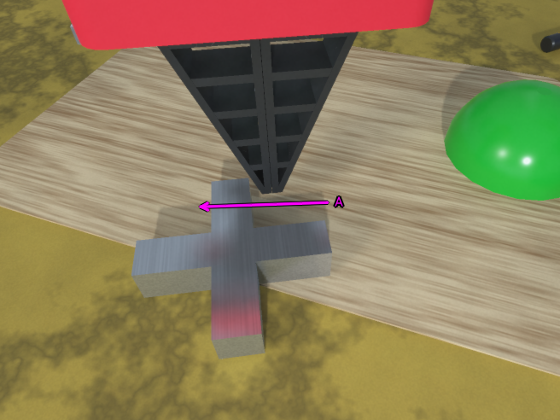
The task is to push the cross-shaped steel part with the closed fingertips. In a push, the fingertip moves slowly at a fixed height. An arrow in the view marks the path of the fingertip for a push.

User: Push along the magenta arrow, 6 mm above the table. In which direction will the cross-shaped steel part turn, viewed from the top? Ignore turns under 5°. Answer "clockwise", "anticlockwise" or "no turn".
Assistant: anticlockwise
